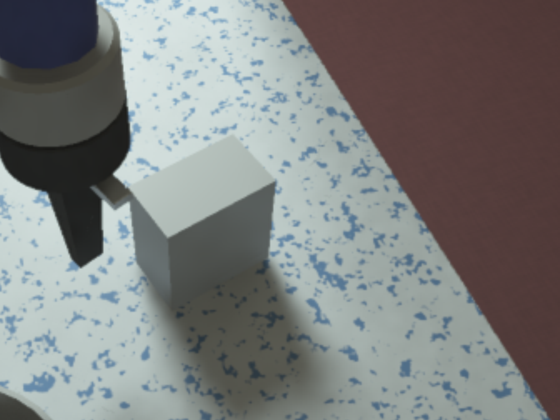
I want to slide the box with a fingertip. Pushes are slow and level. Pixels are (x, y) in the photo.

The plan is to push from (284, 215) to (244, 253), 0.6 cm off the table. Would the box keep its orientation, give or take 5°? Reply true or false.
false
